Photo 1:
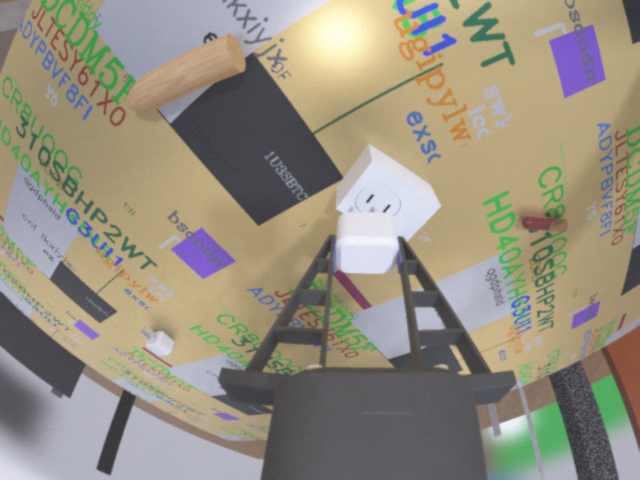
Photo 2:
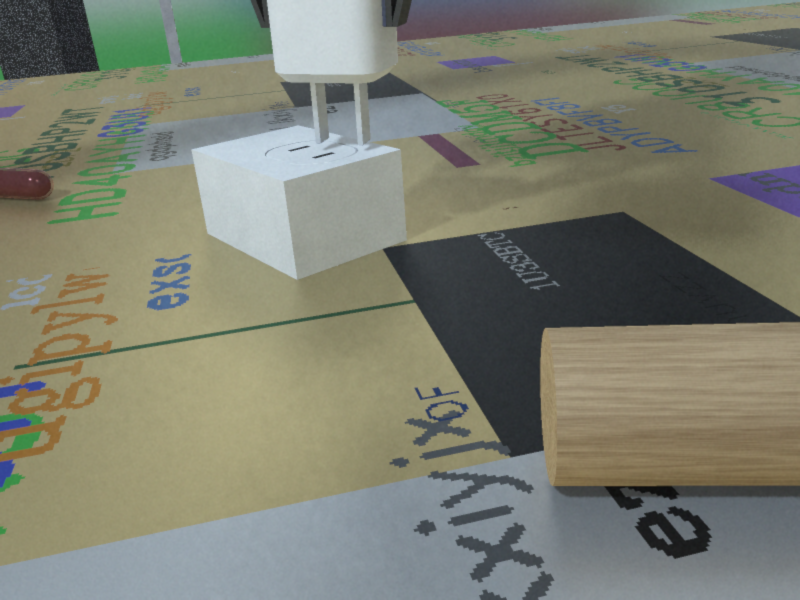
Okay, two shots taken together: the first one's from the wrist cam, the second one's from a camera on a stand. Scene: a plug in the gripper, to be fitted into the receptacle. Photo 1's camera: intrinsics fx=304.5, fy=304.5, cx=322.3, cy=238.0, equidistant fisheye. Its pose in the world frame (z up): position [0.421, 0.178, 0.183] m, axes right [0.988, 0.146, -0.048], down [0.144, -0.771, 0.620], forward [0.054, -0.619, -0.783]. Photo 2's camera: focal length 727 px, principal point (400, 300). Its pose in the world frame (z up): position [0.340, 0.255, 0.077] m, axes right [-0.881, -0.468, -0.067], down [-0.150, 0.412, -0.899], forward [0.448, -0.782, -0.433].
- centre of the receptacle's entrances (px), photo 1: (378, 203)
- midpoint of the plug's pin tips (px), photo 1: (364, 210)
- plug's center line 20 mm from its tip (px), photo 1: (365, 229)
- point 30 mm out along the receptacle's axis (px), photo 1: (384, 234)
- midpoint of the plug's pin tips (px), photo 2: (343, 142)
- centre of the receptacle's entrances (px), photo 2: (311, 151)
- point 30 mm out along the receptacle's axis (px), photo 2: (297, 40)
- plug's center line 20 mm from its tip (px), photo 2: (337, 69)
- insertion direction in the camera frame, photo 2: [0.07, 0.90, 0.43]
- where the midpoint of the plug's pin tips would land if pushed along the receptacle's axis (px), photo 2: (344, 148)
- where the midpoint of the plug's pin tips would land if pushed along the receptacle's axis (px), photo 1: (363, 208)
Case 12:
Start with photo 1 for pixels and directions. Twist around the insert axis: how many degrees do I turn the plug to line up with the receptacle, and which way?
33°, clockwise
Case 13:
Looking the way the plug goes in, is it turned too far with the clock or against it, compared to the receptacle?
Against it
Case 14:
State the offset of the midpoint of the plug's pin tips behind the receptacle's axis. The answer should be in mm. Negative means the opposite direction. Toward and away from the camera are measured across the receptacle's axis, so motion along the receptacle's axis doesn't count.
2
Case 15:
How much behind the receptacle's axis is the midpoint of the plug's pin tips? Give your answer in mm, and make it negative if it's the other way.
2
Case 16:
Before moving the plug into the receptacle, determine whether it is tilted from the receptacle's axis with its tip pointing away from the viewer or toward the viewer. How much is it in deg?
1 deg away
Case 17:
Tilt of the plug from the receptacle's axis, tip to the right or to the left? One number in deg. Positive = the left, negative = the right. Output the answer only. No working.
-1
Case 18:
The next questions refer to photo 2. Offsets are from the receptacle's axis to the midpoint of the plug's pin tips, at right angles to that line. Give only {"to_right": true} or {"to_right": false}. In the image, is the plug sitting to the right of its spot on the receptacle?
{"to_right": true}
